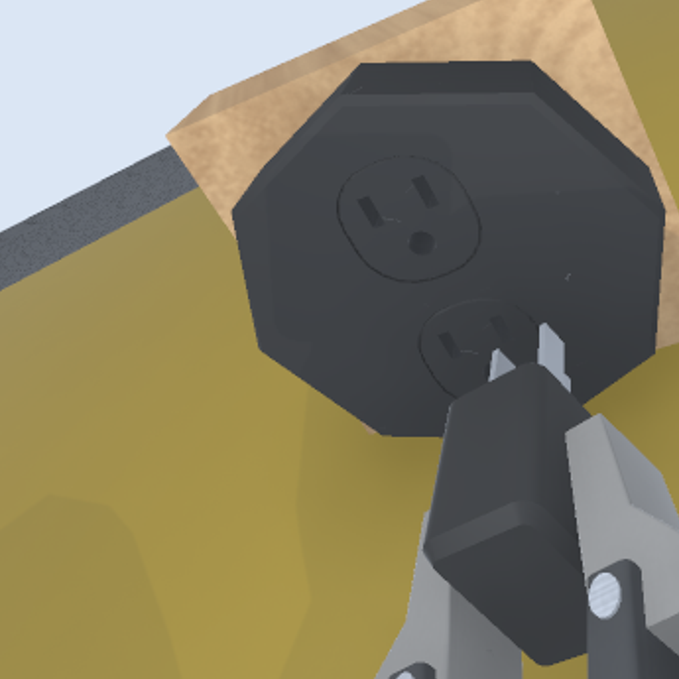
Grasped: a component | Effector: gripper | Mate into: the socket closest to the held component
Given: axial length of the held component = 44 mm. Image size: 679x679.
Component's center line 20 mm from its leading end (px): (539, 449)

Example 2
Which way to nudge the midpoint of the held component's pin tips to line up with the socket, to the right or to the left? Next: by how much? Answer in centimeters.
1.26 cm left

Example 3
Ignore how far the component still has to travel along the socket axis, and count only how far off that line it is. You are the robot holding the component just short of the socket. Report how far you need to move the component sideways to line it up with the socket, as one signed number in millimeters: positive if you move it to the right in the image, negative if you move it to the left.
-12.6 mm
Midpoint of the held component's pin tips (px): (542, 361)

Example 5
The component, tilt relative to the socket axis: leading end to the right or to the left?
Right

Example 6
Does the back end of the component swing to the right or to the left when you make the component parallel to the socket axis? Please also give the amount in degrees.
4 degrees right
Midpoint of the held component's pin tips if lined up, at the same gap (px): (484, 374)
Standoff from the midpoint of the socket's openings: 0.56 cm

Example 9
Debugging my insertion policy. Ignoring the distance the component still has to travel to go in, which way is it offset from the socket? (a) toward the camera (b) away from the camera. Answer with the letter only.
a
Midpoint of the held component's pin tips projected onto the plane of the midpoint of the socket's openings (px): (541, 341)
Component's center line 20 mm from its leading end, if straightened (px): (547, 450)

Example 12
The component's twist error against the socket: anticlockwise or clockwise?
The twist error is anticlockwise.

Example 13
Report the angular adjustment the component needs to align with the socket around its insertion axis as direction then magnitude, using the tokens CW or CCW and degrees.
CW 15
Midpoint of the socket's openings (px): (485, 354)
